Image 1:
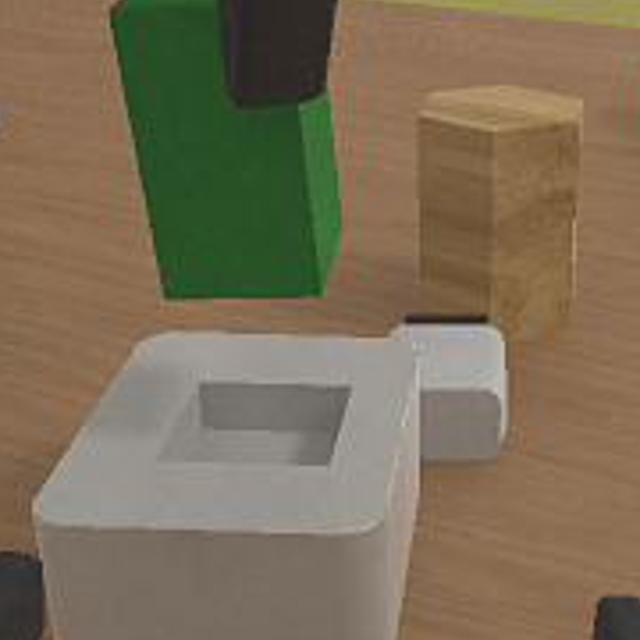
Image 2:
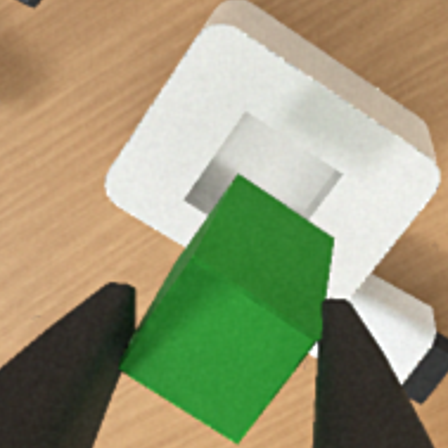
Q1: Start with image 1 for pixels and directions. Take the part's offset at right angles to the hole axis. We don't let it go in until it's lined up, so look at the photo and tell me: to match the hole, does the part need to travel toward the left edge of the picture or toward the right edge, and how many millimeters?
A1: Toward the left edge, 1.4 mm

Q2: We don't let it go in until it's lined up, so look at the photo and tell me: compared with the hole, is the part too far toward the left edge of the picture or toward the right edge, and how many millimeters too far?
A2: Toward the right edge, 1.4 mm

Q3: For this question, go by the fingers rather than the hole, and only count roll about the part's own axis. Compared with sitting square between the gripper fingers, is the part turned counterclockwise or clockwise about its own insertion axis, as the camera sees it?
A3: Clockwise

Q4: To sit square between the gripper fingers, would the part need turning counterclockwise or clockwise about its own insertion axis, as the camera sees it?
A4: Counterclockwise

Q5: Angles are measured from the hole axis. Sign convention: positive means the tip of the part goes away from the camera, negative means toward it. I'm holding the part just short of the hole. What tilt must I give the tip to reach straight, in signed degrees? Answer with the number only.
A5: -4.3

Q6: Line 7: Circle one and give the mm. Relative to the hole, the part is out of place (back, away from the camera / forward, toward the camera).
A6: Back, away from the camera, 1.2 mm

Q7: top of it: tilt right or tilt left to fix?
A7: right

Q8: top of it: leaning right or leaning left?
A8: left

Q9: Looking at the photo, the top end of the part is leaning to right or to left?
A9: left
